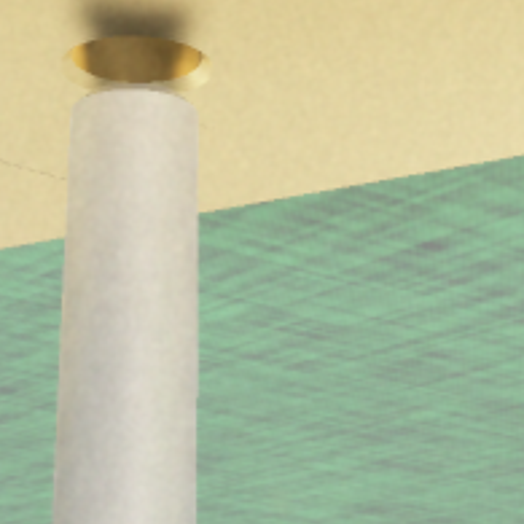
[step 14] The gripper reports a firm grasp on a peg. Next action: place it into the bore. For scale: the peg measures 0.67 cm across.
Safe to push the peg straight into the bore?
Yes. It's lined up and straight, so push it straight in.
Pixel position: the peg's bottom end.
(134, 102)
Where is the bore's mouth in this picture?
(136, 67)
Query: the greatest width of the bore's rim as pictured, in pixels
131 px
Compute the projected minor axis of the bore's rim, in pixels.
52 px
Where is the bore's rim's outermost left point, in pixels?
(70, 66)
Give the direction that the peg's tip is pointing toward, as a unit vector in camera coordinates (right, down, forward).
[0.03, -0.85, 0.52]
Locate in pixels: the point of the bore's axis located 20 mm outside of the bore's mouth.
(126, 460)
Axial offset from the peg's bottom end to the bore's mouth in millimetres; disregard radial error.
2 mm
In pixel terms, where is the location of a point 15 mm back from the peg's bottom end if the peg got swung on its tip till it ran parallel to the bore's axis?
(127, 395)
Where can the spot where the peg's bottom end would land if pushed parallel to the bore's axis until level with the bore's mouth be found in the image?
(135, 67)
